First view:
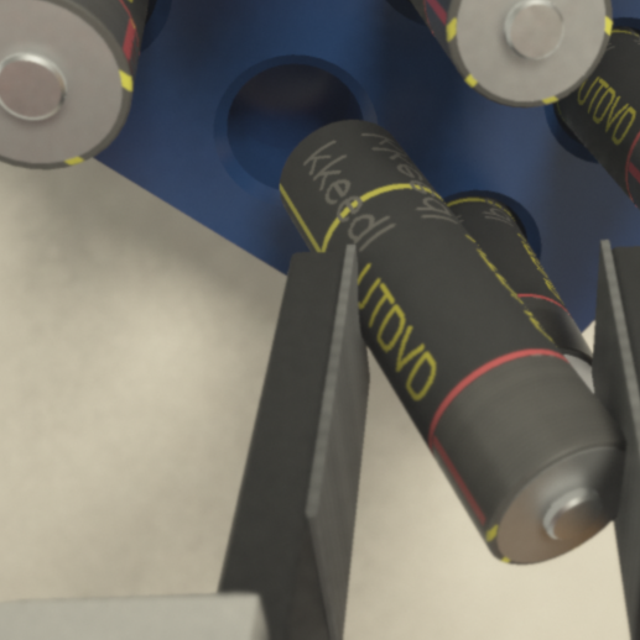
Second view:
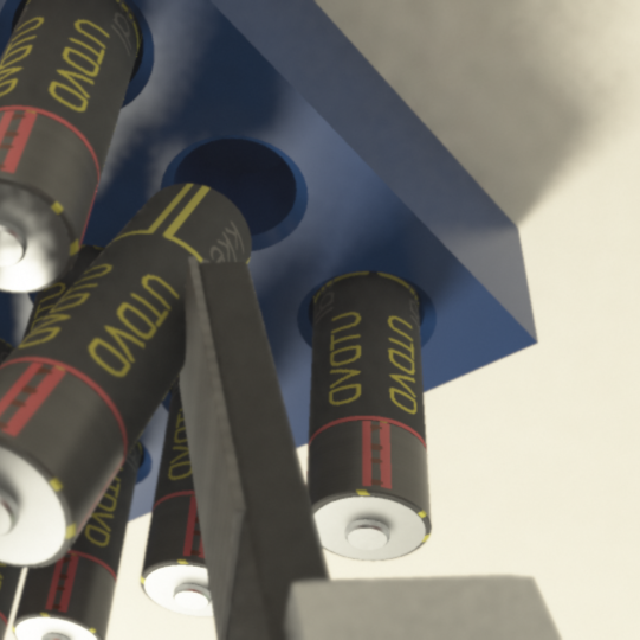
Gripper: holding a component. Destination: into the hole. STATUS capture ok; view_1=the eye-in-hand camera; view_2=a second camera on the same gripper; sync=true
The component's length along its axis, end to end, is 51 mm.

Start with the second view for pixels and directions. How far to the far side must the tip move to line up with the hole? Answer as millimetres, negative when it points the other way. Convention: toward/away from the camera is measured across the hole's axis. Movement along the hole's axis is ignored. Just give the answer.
1
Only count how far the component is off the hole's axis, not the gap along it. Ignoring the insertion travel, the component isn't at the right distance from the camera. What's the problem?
It's too close to the camera.
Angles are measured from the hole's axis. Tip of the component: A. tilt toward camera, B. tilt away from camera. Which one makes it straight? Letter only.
A
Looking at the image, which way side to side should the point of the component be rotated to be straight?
Left
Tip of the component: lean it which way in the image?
Left
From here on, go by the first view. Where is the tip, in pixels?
(341, 175)
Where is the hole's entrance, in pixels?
(297, 134)
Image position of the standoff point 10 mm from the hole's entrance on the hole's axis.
(304, 166)
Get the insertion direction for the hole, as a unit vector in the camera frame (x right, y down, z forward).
[-0.25, -0.50, 0.83]
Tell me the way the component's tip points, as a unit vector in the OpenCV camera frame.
[-0.47, -0.62, 0.63]
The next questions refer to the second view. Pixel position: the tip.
(195, 237)
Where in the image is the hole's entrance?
(233, 197)
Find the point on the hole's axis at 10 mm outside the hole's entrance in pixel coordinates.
(226, 248)
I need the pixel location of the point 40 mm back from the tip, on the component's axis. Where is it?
(48, 432)
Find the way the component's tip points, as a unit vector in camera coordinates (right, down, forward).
[0.39, -0.51, 0.77]
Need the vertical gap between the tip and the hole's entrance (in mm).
10 mm
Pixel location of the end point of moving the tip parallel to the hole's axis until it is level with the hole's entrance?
(204, 185)
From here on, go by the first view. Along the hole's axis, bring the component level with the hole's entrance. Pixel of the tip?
(331, 142)
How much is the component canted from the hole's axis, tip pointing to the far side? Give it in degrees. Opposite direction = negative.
-14
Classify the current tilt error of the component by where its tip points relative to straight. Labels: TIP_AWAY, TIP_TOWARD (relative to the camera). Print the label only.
TIP_TOWARD
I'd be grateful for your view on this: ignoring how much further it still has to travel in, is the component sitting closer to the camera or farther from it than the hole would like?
farther
